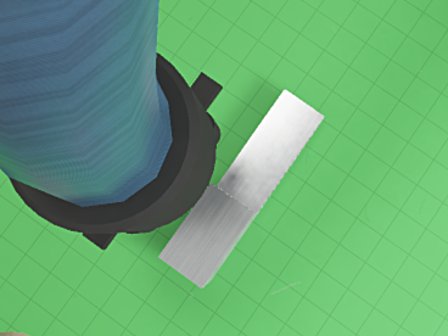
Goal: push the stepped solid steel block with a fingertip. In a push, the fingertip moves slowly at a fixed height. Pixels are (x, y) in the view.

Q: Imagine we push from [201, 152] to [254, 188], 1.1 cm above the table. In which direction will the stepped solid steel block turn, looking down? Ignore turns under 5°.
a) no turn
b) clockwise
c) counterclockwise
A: b
